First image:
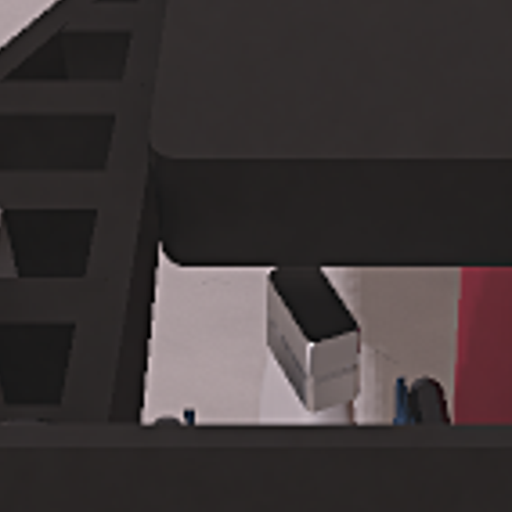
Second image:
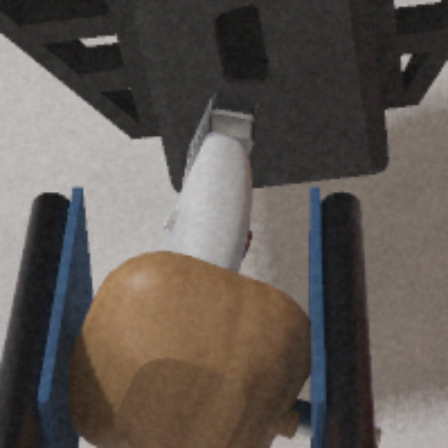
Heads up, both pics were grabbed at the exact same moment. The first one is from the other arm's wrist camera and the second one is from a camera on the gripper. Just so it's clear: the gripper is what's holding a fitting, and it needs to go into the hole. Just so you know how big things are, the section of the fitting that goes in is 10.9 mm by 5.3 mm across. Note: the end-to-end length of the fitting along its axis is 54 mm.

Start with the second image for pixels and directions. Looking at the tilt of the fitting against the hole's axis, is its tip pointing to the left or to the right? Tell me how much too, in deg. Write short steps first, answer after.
Tip at [221, 127]
50 mm back along its center line: [184, 384]
If it were straight, that would be at [200, 406]
The difference has a component of 17.4 px to the left
At about 10.7 px/mm, that's 17.4 / 10.7 = 1.6 mm
Its rear end leans asin(1.6 / 50) = 2° that way, so its tip points to the right
Final answer: Right, 2°

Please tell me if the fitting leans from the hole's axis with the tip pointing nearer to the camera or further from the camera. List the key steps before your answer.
If it were straight, the fitting would be seen about 32° from end-on
It's seen about 29° from end-on
Its rear end leans 32 - 29 = 3° nearer to the camera, so its tip points further from the camera
Final answer: Further

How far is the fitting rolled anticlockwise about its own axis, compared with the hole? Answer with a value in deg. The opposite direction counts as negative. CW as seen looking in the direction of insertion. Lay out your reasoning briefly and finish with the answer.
Across its tip, its midline runs from [202, 120] to [241, 135]
Matched to the hole, that would run from [201, 129] to [242, 125]
So it's rolled about 31° clockwise
Final answer: -31

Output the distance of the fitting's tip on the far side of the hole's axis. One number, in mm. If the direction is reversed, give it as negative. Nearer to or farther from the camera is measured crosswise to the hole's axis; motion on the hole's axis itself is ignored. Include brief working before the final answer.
The second image: tip at [221, 127], hole at [242, 46]
The first image: tip at [310, 297], hole at [329, 163]
Let g be the gap along the axis, d the offset away from the second image's camera, and s the offset to the right in the second image
s ≈ -1.9 mm
In the second image it looks 9.8 mm out along the axis: 0.48 g + 0.87 d + 0.01 s = 9.8
In the first image it looks 12.1 mm out along the axis: 0.6 g - 0.78 d - 0.17 s = 12.1
Solving: g = 20.0 mm, d = 0.3 mm
Final answer: 0.3
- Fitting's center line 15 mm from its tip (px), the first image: [308, 391]
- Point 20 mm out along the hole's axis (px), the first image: [329, 296]
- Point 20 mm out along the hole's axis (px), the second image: [237, 127]
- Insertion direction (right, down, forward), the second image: [0.01, -0.56, 0.83]
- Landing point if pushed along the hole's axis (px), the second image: [227, 47]
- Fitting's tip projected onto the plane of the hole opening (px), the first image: [307, 165]
